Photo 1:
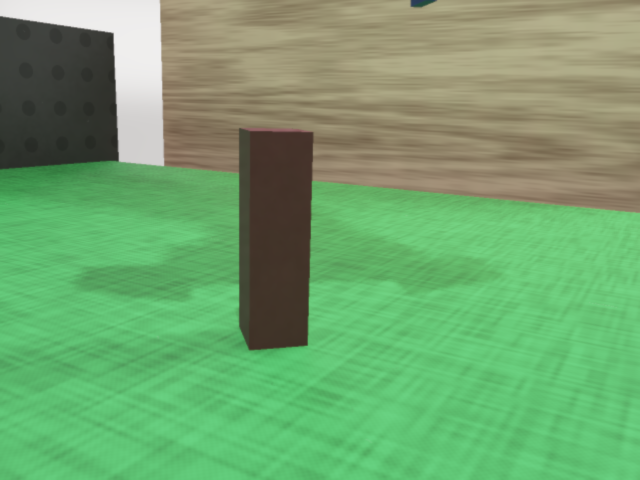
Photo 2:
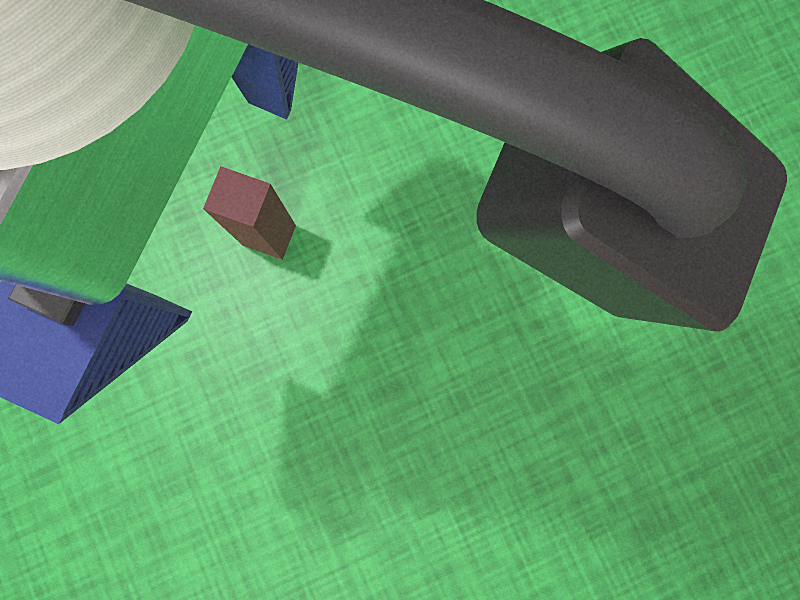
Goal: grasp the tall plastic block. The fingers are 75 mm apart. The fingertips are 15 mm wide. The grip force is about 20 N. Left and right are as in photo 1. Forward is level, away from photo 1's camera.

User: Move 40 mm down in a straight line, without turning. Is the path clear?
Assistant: Yes
